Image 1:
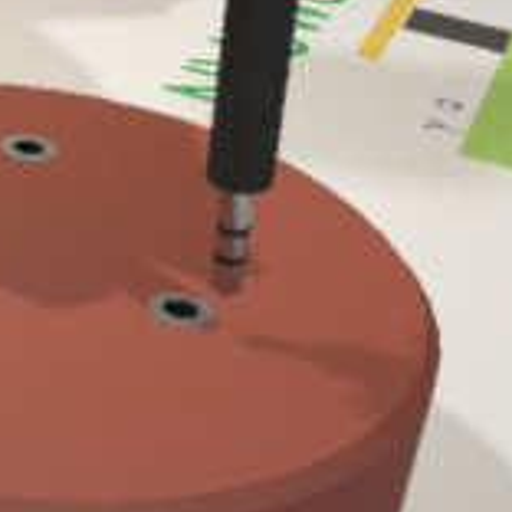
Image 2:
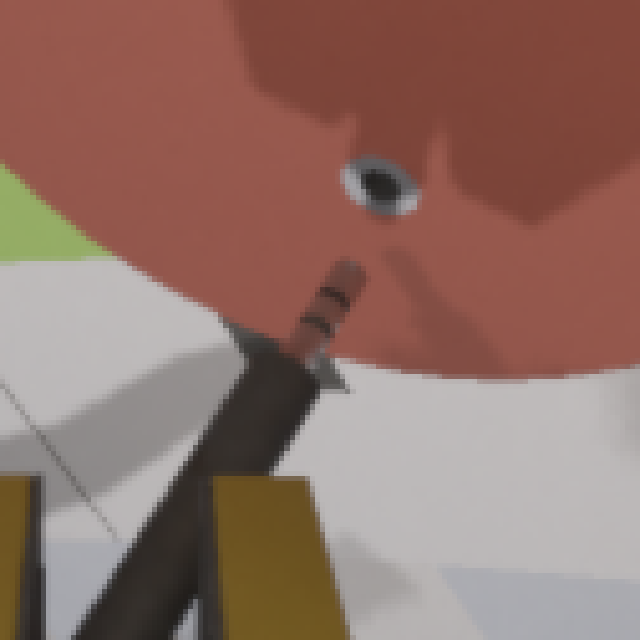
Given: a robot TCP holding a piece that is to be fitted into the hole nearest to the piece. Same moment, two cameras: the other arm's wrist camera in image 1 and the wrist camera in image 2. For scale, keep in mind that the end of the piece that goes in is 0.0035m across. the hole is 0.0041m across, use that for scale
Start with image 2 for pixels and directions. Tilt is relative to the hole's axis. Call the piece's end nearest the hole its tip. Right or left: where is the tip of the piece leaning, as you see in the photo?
right
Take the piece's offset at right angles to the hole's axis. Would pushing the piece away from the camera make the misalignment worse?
Yes
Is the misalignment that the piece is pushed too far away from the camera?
Yes
